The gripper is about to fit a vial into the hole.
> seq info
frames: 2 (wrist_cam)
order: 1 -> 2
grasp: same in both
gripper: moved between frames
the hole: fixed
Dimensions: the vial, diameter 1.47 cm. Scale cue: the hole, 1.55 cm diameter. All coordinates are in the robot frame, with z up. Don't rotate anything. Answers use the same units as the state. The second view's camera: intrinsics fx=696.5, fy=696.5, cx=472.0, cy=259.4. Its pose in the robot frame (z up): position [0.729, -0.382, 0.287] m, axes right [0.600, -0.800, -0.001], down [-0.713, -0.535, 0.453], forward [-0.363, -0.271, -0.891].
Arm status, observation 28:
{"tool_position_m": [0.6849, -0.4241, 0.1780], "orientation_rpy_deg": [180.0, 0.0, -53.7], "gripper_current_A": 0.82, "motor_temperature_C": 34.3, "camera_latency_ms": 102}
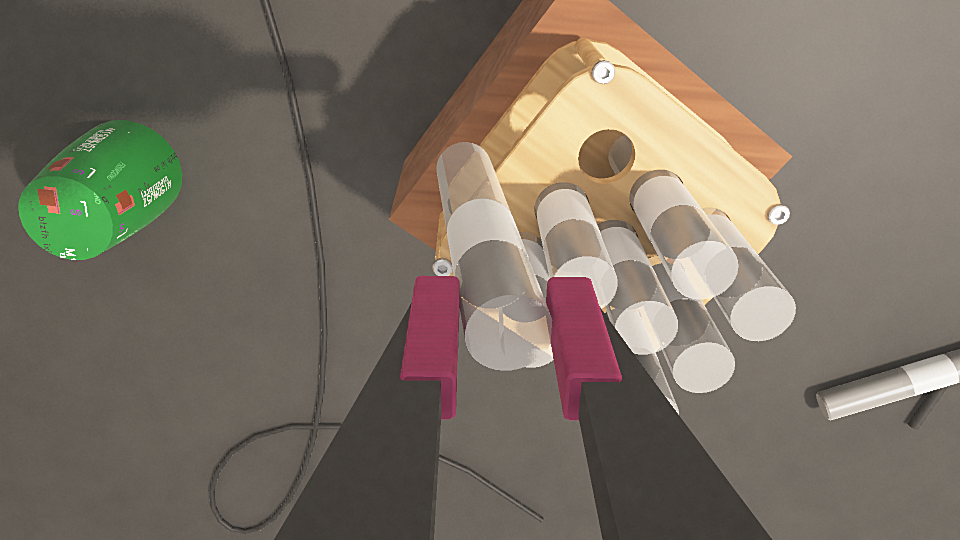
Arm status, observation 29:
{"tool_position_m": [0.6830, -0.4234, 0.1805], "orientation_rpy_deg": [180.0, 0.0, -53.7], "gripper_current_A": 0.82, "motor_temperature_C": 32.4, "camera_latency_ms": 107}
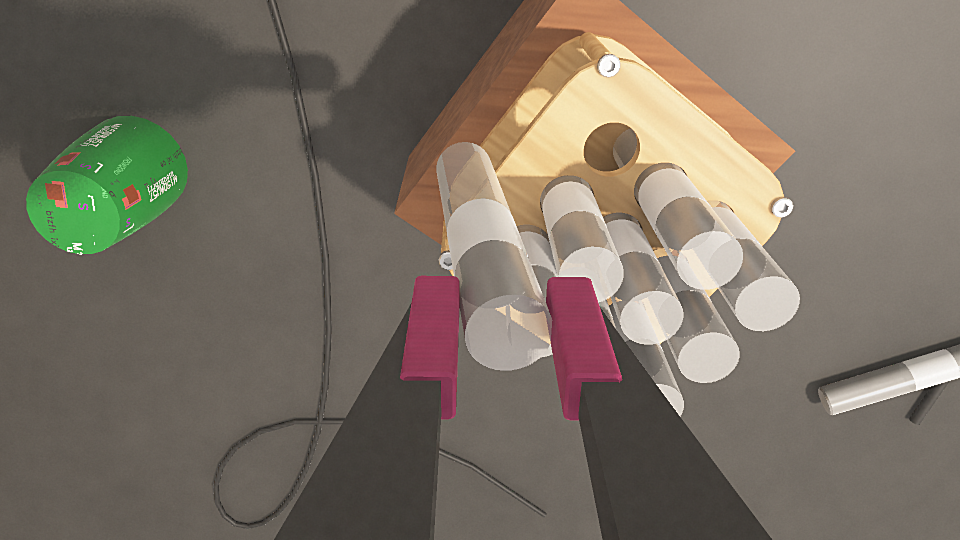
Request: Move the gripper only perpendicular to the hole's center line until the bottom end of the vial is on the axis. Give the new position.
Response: [0.7093, -0.4541, 0.1805]
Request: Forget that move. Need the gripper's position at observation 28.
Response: [0.6849, -0.4241, 0.1780]
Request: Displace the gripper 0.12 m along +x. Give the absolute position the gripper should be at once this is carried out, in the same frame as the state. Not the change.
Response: [0.8030, -0.4234, 0.1805]
